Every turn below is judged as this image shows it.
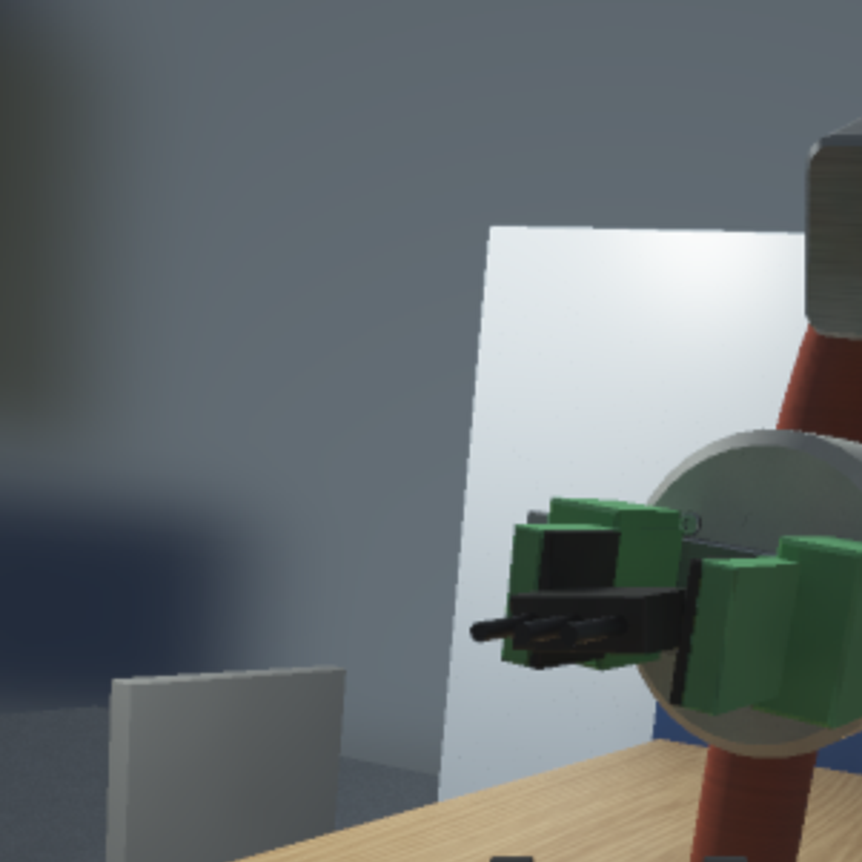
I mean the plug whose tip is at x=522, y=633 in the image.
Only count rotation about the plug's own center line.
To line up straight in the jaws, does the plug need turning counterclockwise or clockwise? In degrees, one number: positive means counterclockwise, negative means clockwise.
-10
